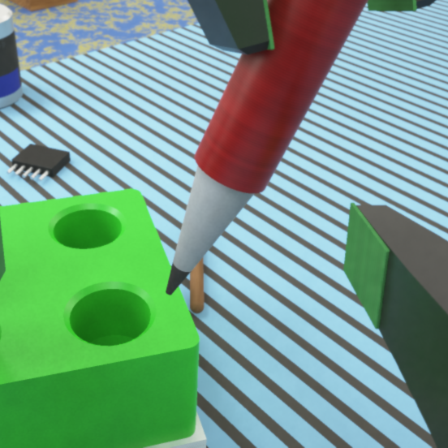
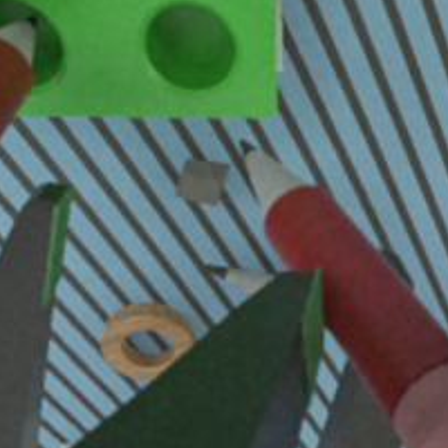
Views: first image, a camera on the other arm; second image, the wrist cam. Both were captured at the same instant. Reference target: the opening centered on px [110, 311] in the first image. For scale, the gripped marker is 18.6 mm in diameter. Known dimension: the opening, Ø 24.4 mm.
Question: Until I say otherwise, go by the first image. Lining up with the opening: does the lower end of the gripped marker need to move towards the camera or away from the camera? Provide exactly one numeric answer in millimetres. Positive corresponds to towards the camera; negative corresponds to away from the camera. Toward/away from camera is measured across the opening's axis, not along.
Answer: -14.6
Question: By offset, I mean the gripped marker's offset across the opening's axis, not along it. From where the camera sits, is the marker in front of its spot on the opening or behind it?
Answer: in front
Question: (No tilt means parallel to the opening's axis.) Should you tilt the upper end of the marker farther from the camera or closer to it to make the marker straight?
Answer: closer
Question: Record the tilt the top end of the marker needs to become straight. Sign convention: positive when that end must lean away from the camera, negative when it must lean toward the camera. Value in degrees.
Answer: -2°
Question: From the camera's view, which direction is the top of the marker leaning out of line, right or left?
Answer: Right
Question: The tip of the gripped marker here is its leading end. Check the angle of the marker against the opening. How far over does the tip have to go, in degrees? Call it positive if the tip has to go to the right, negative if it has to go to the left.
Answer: +22°
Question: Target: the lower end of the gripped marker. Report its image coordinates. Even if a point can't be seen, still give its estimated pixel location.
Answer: (168, 292)
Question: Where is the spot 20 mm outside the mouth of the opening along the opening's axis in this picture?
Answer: (106, 260)
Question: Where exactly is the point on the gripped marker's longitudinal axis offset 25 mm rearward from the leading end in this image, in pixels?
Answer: (206, 218)
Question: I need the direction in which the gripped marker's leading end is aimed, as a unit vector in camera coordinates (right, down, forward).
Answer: [-0.37, 0.80, 0.48]
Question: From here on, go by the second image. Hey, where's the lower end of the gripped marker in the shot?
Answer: (242, 142)
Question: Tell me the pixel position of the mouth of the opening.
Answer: (190, 50)
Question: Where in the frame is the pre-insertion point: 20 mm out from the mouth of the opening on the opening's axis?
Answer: (183, 79)
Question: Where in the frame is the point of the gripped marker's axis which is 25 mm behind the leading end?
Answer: (277, 188)
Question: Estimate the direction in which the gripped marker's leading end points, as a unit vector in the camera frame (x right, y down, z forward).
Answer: [-0.49, -0.58, 0.65]
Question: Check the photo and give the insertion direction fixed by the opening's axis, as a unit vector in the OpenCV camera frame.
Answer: [-0.14, -0.61, 0.78]
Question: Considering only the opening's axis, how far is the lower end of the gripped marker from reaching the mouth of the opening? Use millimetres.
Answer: 19.9 mm
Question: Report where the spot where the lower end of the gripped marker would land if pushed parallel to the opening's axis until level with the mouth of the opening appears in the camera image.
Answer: (244, 110)
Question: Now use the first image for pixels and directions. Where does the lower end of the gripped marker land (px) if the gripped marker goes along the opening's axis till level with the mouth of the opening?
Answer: (168, 345)
